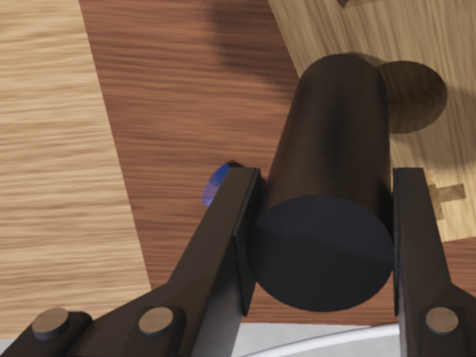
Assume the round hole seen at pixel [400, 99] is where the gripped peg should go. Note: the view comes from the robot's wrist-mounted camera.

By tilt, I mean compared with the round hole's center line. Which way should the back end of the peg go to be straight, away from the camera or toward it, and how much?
Away from the camera, 14 degrees.

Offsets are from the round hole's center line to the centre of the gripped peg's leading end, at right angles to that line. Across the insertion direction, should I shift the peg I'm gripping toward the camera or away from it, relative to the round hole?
I should shift it away from the camera.

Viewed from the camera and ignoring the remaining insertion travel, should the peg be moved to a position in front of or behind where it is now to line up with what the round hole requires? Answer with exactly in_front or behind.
behind

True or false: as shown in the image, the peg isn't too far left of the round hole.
False
